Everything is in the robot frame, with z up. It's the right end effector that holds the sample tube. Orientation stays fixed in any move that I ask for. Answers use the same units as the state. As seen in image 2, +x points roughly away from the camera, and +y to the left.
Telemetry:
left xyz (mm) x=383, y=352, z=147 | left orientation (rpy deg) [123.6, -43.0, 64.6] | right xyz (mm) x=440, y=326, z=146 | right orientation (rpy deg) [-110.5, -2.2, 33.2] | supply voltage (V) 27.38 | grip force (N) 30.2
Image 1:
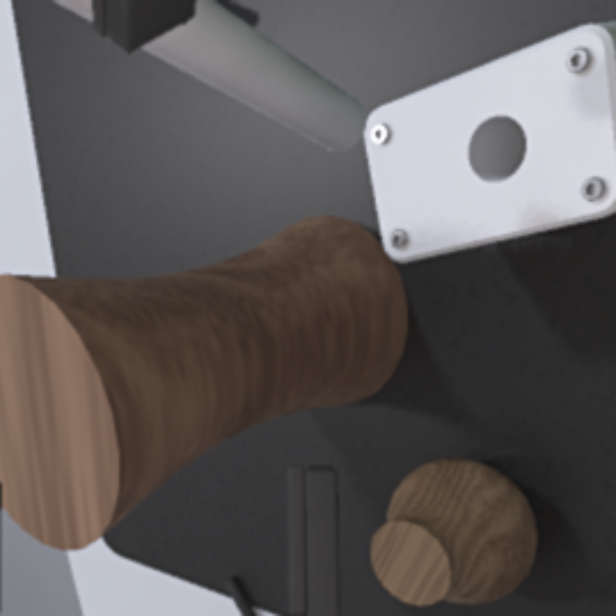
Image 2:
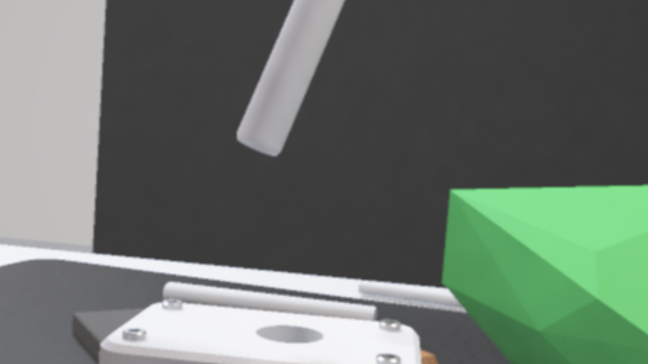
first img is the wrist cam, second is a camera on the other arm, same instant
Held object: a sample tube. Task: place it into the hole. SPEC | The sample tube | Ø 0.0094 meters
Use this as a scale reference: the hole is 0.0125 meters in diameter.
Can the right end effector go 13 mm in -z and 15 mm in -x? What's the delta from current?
x=-15, y=0, z=-13

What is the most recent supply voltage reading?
27.38 V

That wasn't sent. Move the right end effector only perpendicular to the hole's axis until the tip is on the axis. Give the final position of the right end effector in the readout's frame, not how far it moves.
x=428, y=318, z=146
